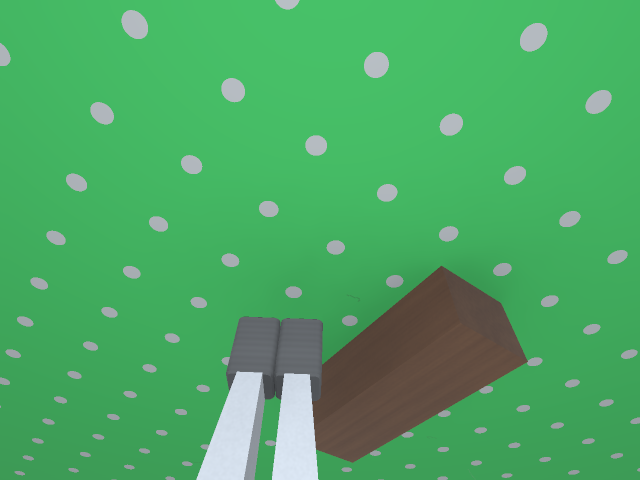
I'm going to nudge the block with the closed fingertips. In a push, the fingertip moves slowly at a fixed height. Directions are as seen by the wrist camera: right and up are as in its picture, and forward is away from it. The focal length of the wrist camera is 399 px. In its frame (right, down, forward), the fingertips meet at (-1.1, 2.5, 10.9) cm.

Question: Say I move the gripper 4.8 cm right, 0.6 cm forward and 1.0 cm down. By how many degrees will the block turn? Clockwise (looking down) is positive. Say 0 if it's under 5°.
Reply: 33

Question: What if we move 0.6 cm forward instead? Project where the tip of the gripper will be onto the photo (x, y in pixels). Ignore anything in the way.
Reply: (283, 326)
